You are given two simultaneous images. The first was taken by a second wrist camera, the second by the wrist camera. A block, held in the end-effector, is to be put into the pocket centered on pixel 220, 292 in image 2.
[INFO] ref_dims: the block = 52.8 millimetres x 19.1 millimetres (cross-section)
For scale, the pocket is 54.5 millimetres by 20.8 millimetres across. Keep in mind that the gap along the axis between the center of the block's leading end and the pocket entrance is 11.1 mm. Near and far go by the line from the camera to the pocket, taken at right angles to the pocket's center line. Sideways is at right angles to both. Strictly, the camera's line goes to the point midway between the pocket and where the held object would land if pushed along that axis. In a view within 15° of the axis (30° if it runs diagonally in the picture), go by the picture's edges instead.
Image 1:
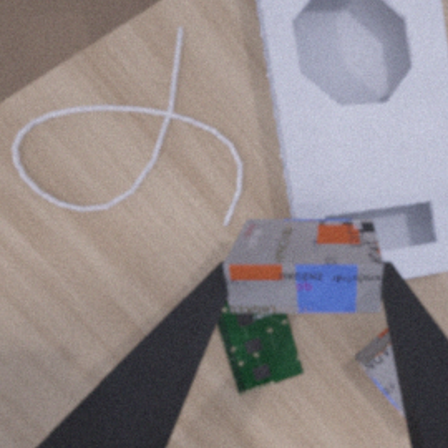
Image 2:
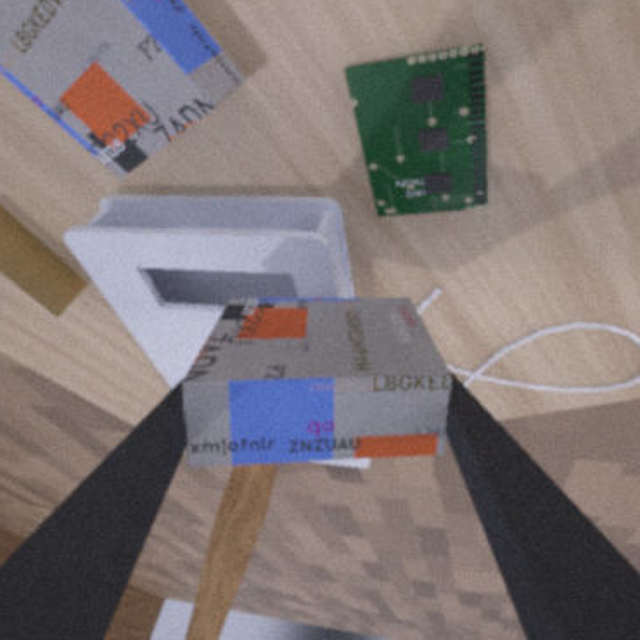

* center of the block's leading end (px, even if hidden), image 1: [310, 239]
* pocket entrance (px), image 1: [383, 229]
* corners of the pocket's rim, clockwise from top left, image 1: [325, 215], [431, 200], [437, 242], [332, 260]
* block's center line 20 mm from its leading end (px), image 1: [307, 260]
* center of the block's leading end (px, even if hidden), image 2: [321, 327]
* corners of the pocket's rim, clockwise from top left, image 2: [135, 267], [292, 273], [304, 316], [160, 308]
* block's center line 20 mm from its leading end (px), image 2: [321, 363]
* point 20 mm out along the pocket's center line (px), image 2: [193, 342]
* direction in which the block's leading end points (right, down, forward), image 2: [-0.10, -0.21, 0.97]
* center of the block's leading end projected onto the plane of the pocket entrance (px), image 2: [329, 299]
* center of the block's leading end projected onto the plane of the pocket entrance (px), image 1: [306, 240]
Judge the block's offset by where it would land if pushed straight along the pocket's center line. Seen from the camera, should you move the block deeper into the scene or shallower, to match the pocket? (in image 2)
Deeper
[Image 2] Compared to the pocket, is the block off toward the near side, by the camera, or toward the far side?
Toward the near side, 16.8 mm.
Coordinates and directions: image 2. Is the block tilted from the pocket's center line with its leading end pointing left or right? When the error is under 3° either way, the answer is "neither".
neither
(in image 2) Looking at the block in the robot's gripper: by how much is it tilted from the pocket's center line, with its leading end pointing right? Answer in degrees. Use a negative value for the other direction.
-1.9
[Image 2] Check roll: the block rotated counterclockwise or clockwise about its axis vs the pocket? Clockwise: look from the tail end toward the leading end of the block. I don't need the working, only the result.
clockwise
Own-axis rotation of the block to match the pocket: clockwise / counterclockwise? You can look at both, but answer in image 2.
counterclockwise
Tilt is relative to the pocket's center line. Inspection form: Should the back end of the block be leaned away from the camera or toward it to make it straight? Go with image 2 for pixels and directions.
The back end should be leaned 29.9° away from the camera.
